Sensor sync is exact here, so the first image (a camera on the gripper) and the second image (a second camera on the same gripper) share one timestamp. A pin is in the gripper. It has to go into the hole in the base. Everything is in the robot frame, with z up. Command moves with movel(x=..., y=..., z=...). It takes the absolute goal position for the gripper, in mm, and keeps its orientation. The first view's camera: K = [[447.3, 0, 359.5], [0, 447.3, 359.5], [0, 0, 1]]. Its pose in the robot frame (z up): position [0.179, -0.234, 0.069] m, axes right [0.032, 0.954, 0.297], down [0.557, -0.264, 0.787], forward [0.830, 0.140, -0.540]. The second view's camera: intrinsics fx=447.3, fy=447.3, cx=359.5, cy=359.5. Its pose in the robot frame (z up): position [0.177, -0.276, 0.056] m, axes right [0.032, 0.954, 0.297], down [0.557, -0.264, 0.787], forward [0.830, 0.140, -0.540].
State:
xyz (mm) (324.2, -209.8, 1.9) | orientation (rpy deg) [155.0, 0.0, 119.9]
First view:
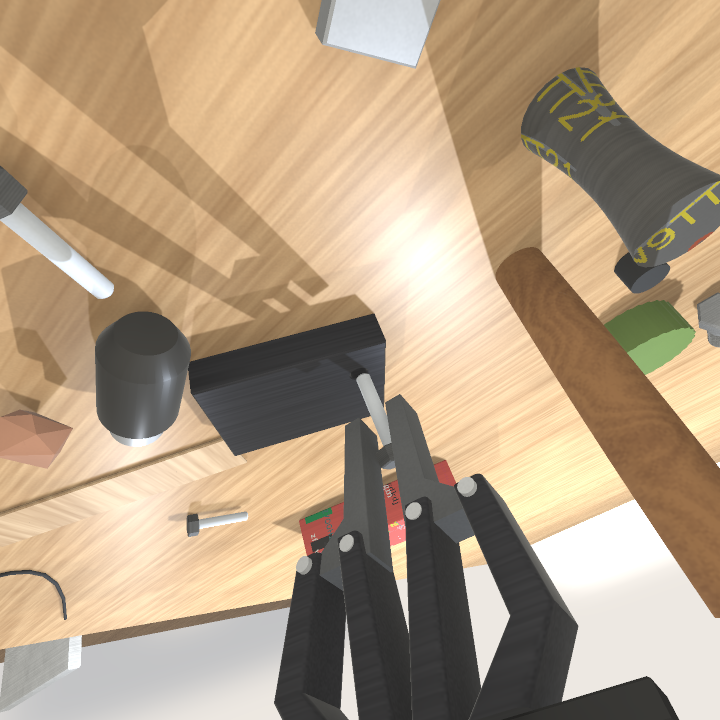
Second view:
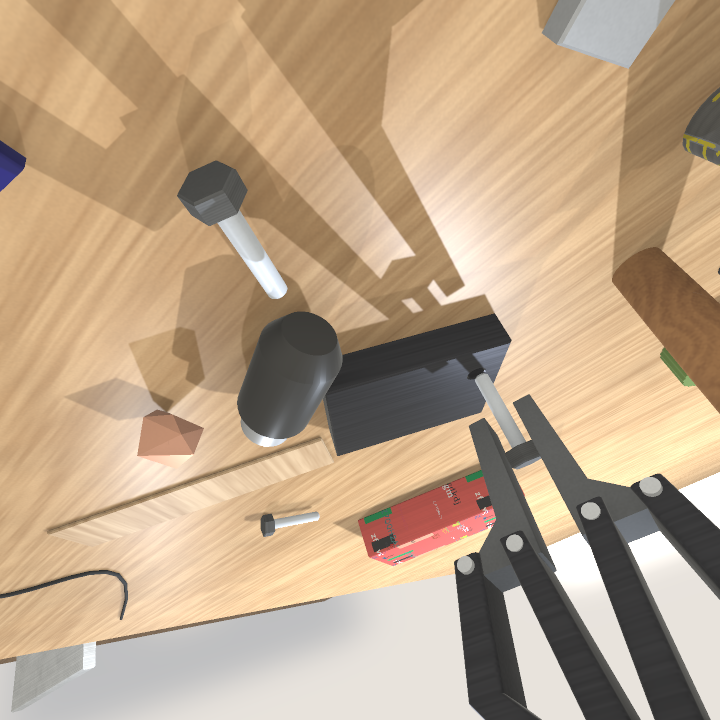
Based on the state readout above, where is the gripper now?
(324.2, -209.8, 1.9)
